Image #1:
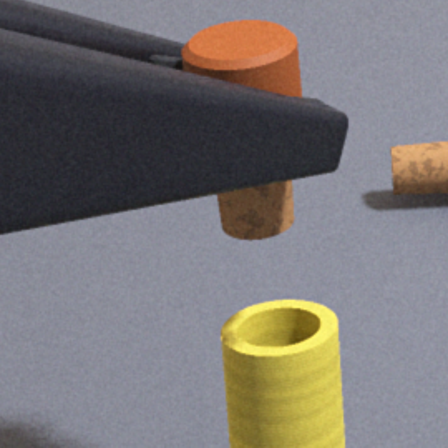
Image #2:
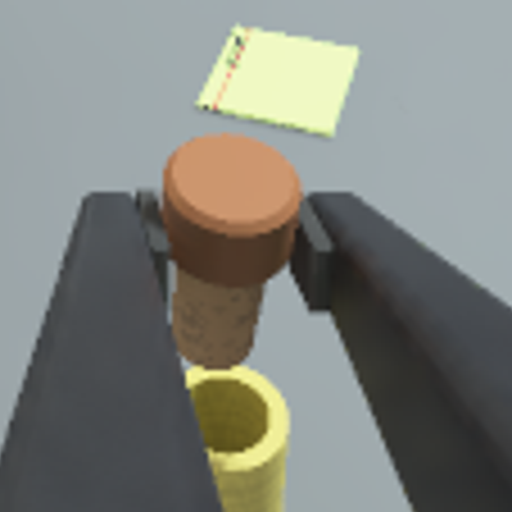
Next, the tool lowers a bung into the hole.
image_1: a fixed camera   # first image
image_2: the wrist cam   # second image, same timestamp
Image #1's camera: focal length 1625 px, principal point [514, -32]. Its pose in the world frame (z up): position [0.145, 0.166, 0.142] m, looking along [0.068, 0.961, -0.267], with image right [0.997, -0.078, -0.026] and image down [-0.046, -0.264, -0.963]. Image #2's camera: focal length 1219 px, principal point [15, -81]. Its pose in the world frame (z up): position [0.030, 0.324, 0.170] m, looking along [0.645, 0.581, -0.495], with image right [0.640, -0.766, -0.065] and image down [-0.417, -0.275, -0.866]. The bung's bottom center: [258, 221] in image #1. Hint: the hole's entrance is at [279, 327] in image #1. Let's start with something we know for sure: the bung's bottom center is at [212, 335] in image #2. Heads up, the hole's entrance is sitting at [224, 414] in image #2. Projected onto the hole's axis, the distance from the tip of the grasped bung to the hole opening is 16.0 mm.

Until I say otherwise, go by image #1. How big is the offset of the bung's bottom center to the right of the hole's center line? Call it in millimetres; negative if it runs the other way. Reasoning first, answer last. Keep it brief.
Bottom at [258, 221], hole at [279, 327]
Gap along the axis ≈ 16.0 mm
Pushed straight in, it lands at [265, 324]
Its miss has a component of 13.6 px left
Scale that way ≈ 7.05 px/mm
Offset = 13.6 / 7.05 = 1.9 mm
Answer: -1.9

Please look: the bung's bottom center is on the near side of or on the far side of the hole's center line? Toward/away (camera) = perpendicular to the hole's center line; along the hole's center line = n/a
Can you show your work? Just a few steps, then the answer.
Image #1: bottom at [258, 221], hole at [279, 327]
Image #2: bottom at [212, 335], hole at [224, 414]
Let g be the gap along the axis, d the offset away from image #1's camera, and s the offset to the right in image #1
s ≈ -1.9 mm
In image #1 it looks 14.8 mm out along the axis: 0.89 g + 0.46 d = 14.8
In image #2 it looks -1.8 mm across the axis (right is positive): -0.91 d + 0.41 s = -1.8
Solving: g = 16.0 mm, d = 1.1 mm
Answer: far side

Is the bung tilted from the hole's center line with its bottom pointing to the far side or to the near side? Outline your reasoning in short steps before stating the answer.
Bottom at [258, 221]
20 mm back along its center line: [244, 93]
If it were straight, that would be at [248, 87]
The difference has a component of 4.3 px to the near side
At about 2.41 px/mm, that's 4.3 / 2.41 = 1.8 mm
Its top leans asin(1.8 / 20) = 5° that way, so its bottom points to the far side
Answer: far side
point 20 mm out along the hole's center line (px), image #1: [270, 197]
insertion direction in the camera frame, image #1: [0.03, 0.96, 0.27]
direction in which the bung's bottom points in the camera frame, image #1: [0.04, 0.93, 0.35]
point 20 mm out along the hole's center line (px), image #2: [227, 306]
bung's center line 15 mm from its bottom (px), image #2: [222, 254]
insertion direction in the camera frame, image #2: [0.06, 0.87, 0.50]
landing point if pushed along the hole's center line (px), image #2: [210, 420]
